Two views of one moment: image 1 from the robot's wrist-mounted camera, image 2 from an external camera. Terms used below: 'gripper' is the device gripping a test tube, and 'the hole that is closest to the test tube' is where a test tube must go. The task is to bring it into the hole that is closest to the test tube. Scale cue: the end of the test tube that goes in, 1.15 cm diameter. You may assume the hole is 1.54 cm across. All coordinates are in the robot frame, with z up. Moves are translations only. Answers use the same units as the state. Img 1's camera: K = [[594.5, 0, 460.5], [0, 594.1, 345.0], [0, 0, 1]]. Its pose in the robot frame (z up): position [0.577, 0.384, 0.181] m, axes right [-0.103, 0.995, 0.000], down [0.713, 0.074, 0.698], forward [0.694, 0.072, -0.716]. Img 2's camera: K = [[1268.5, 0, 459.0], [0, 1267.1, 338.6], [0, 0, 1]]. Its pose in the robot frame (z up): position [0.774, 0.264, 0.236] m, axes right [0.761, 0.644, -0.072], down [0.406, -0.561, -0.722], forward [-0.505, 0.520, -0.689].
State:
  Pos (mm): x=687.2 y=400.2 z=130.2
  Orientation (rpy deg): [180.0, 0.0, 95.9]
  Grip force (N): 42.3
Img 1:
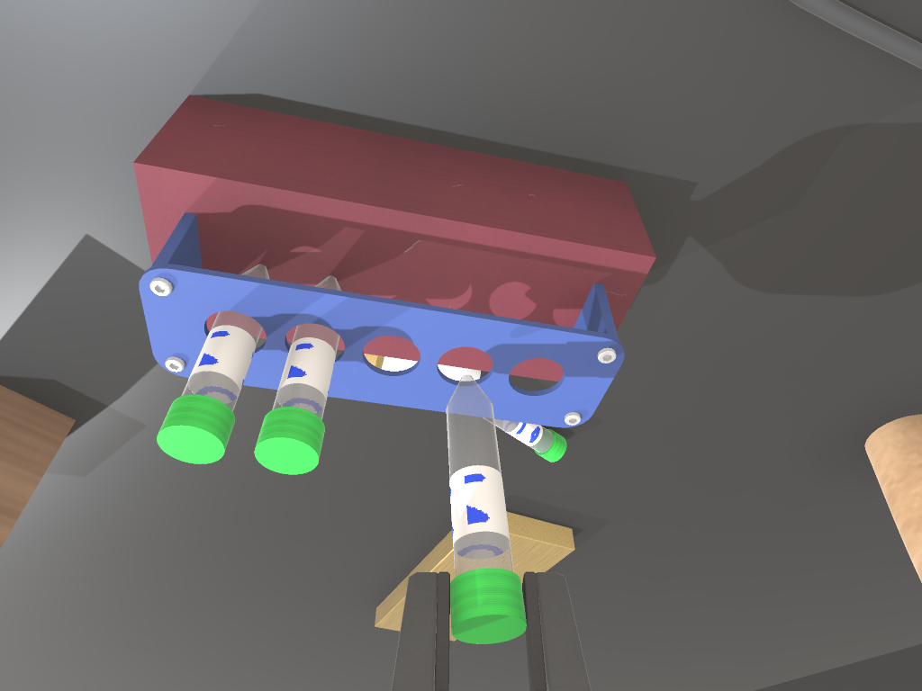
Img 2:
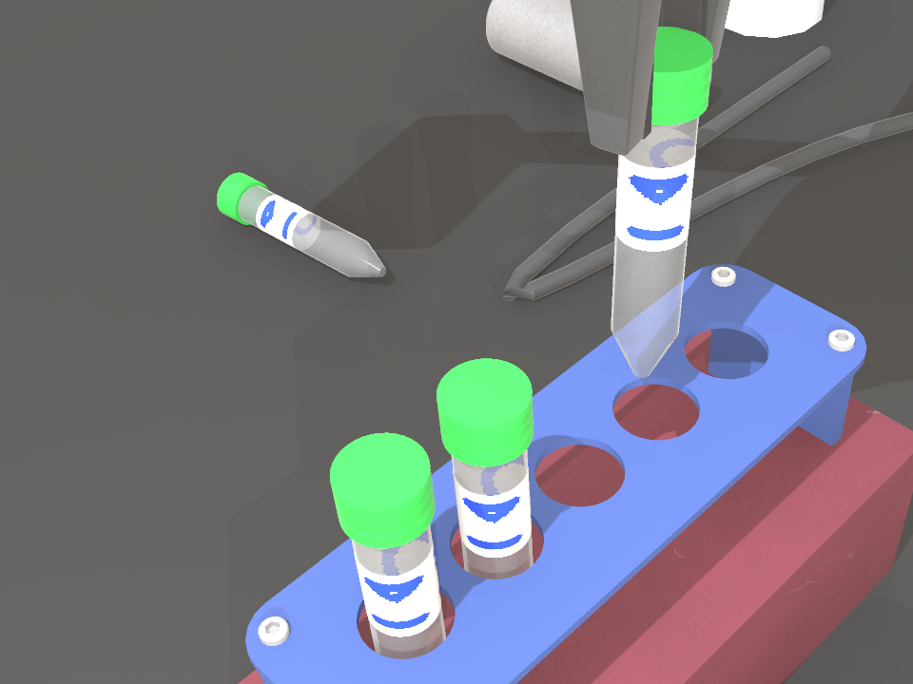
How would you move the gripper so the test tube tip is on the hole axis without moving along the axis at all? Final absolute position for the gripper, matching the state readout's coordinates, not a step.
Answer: x=690.4 y=400.2 z=130.2
